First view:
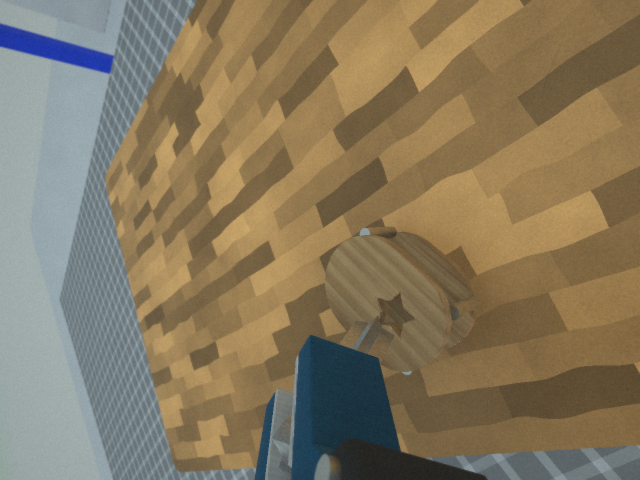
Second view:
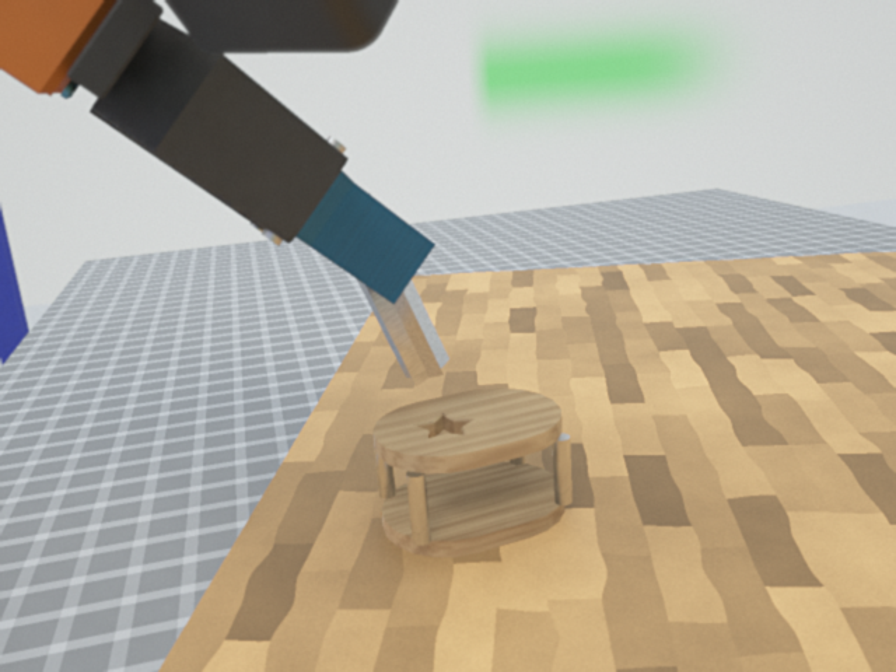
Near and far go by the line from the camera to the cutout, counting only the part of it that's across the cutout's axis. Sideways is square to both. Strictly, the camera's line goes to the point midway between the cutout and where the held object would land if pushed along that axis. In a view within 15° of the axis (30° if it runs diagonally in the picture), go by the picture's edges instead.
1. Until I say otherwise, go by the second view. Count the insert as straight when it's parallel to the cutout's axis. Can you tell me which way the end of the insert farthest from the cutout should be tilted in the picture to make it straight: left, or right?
Right
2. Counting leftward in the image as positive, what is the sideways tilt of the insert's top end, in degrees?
19.3°
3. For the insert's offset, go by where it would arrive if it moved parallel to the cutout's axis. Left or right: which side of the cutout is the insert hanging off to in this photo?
left
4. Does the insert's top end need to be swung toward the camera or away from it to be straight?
The top end needs to be swung away from the camera.
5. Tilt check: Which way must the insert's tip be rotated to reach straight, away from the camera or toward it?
The tip must be rotated 6.7° toward the camera.
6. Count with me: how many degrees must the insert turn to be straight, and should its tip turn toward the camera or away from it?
6.7 degrees, toward the camera.
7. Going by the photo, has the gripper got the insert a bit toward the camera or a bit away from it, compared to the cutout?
A bit toward the camera, 1.3 mm.
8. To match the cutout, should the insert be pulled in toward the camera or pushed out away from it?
Pushed out
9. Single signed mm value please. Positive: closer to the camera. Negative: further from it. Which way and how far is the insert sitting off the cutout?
1.3
